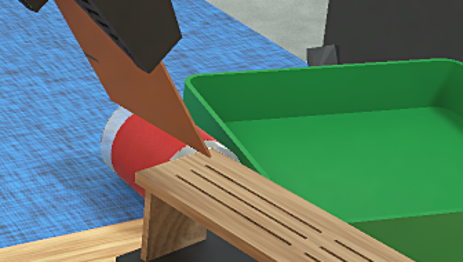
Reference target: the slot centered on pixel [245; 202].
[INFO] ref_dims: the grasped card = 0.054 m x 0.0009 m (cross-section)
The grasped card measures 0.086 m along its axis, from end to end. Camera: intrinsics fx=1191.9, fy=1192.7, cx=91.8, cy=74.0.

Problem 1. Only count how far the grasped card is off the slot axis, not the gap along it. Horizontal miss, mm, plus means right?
-31 mm
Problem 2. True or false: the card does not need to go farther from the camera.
True
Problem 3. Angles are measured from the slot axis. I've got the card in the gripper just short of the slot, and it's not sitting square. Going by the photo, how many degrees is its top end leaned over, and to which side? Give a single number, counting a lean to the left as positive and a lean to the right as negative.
23°
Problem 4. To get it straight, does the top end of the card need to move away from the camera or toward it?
Away
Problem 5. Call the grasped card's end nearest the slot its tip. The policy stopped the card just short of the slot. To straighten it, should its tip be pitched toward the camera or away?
Its tip should be pitched toward the camera.
